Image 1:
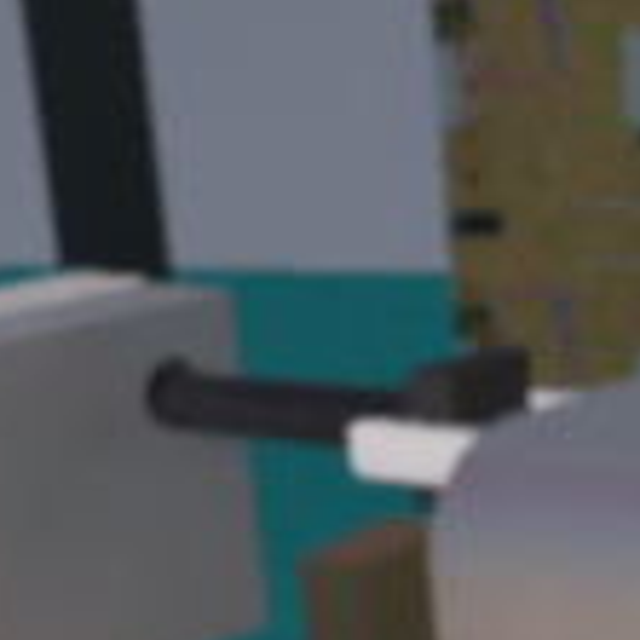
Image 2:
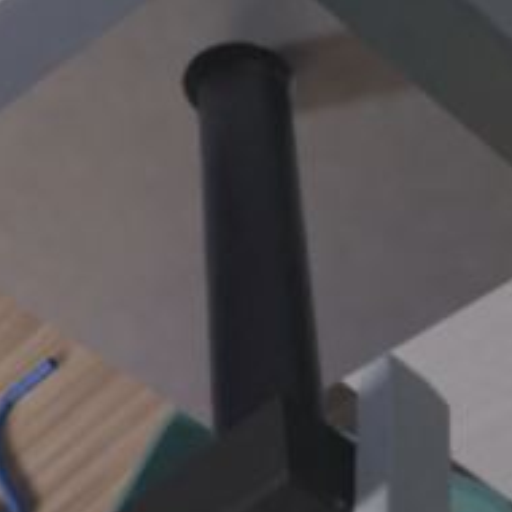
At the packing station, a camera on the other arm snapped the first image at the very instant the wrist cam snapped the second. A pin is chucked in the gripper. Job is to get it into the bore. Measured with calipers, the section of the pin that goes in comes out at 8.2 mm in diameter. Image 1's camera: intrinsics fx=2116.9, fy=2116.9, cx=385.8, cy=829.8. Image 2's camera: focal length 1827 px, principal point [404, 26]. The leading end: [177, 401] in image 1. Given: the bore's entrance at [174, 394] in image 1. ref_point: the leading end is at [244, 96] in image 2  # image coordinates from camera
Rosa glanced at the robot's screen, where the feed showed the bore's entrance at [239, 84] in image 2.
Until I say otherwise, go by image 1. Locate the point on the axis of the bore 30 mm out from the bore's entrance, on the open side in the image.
[322, 415]
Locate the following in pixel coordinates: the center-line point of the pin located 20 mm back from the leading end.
[287, 411]
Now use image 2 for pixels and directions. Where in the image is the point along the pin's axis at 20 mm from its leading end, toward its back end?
[256, 248]
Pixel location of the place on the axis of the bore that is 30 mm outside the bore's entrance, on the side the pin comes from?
[220, 347]
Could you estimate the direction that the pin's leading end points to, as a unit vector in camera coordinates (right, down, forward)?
[-0.12, -0.58, 0.81]
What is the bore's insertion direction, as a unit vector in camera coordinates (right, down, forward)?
[-0.02, -0.64, 0.77]
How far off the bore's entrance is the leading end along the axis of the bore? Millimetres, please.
0.8 mm
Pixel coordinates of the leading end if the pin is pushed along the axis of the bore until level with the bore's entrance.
[244, 91]
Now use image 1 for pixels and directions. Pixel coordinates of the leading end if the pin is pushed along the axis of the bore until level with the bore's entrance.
[174, 400]
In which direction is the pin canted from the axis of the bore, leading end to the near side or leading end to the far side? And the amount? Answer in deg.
Near side, 7 degrees
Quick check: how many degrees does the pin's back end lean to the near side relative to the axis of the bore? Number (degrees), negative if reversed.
-7
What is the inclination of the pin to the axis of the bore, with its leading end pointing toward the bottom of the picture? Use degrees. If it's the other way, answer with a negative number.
2
